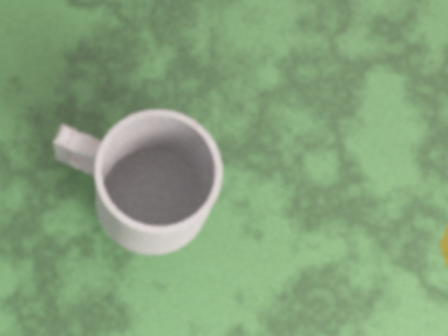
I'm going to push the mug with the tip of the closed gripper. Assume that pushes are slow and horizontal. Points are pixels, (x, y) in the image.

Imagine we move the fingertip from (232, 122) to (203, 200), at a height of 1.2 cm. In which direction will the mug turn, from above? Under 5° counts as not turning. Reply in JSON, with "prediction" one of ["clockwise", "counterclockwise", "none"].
{"prediction": "clockwise"}
